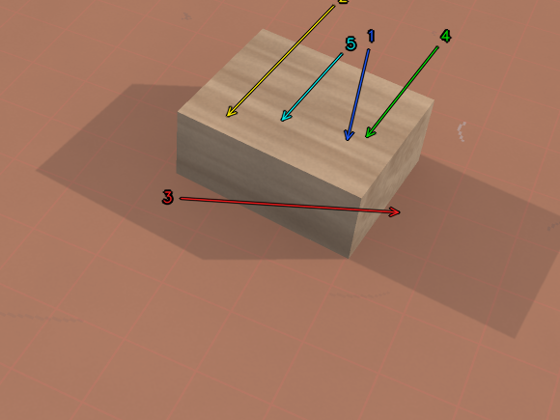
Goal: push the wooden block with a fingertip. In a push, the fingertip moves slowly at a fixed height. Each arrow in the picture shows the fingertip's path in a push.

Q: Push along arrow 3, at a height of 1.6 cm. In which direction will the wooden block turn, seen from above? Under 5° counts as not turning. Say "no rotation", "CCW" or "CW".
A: CCW
